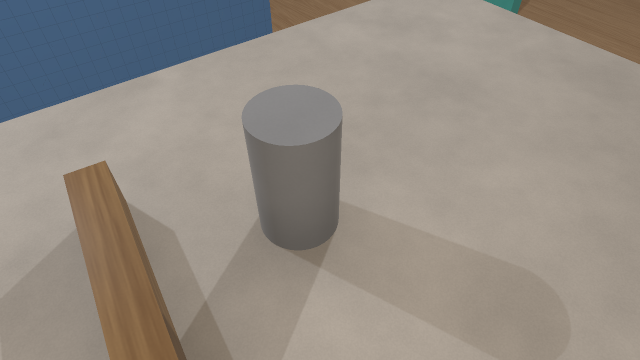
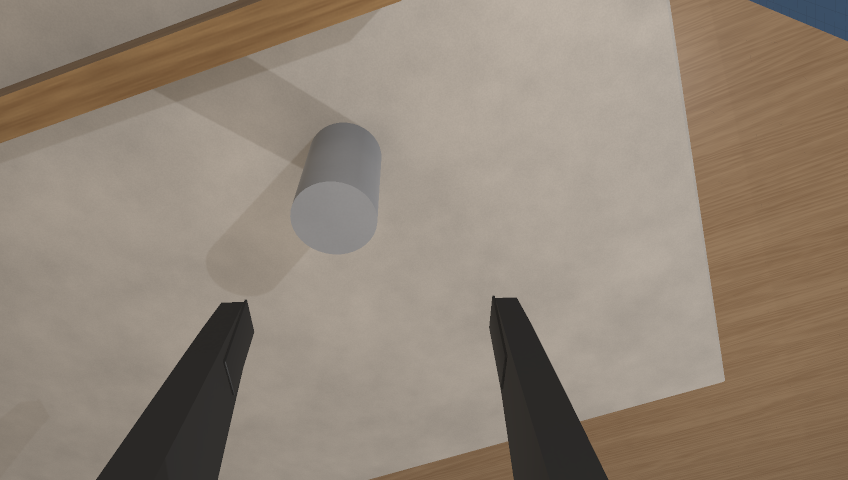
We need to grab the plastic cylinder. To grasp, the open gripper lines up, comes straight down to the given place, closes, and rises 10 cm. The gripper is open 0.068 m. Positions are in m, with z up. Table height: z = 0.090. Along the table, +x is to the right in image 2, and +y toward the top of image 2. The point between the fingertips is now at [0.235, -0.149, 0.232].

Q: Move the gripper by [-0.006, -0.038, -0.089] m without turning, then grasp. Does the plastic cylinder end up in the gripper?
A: No

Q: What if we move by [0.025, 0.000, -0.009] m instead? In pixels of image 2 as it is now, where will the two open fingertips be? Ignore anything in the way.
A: [341, 292] and [567, 289]

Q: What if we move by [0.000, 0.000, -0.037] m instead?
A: [275, 242] and [476, 239]

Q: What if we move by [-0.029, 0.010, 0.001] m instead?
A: [134, 291] and [387, 287]

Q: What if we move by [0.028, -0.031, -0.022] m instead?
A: [361, 337] and [555, 333]

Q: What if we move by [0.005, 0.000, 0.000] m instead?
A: [270, 315] and [509, 311]

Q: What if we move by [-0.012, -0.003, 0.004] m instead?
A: [207, 336] and [451, 331]
